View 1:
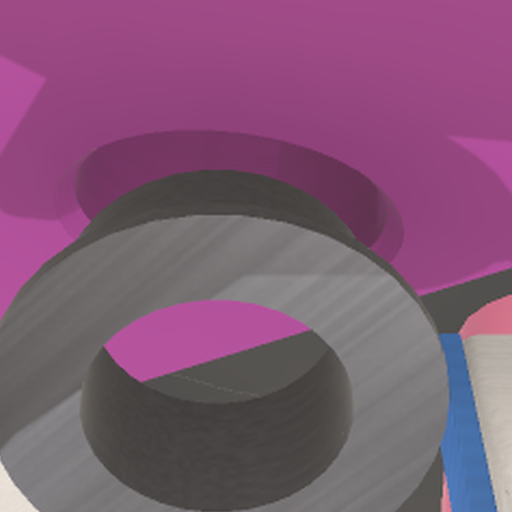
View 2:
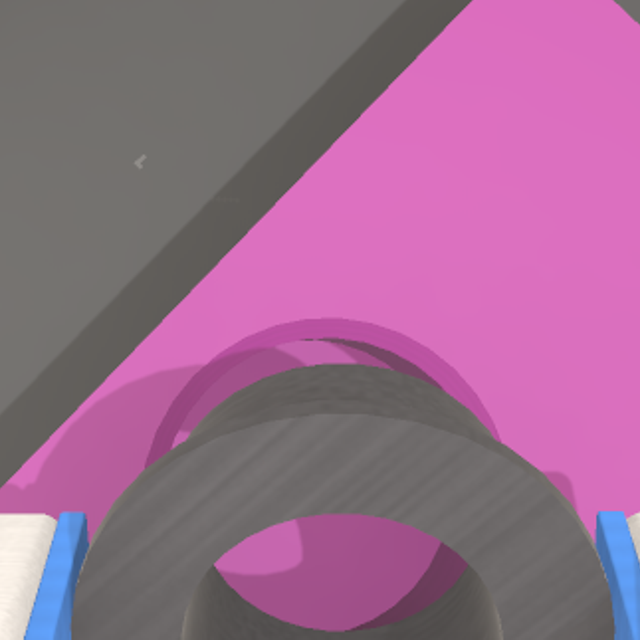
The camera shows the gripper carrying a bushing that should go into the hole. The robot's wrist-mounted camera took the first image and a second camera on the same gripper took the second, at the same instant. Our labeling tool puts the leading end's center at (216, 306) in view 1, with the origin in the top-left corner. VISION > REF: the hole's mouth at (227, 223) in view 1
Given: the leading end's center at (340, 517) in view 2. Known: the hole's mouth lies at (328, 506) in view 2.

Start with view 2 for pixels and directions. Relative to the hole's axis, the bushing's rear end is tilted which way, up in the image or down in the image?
Down

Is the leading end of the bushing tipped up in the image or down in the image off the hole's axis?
Up

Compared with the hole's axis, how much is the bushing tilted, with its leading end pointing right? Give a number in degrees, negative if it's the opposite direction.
5

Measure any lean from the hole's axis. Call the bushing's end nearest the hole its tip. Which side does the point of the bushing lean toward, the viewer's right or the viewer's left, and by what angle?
The viewer's right, 5°
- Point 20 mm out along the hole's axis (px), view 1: (207, 394)
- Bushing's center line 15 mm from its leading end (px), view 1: (216, 394)
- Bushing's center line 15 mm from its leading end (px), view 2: (341, 625)
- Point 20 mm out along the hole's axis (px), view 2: (352, 530)
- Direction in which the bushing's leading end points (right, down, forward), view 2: [0.02, -0.37, 0.93]
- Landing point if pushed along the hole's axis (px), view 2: (329, 506)
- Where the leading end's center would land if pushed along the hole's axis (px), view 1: (226, 223)
